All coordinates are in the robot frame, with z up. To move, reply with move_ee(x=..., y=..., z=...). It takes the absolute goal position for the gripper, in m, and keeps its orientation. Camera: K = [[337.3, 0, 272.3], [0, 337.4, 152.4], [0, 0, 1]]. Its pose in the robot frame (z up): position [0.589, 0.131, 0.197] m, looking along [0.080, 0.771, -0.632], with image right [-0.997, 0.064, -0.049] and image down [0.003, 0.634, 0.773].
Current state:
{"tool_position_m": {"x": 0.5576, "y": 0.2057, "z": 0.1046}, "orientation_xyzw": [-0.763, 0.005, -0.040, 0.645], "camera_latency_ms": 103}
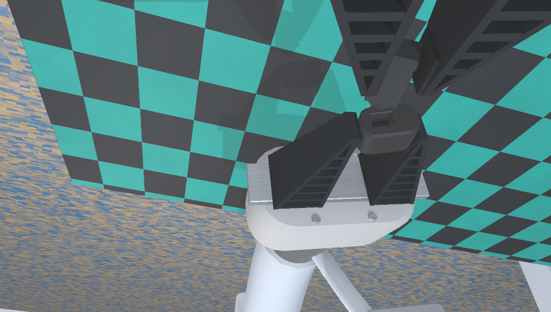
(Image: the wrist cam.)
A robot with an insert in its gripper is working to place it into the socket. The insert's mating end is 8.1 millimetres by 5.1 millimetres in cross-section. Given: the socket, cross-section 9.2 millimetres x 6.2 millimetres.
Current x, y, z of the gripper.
{"x": 0.5576, "y": 0.2057, "z": 0.1046}
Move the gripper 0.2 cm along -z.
move_ee(x=0.5576, y=0.2057, z=0.1026)
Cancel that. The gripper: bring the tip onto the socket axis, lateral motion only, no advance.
move_ee(x=0.5534, y=0.2055, z=0.1036)
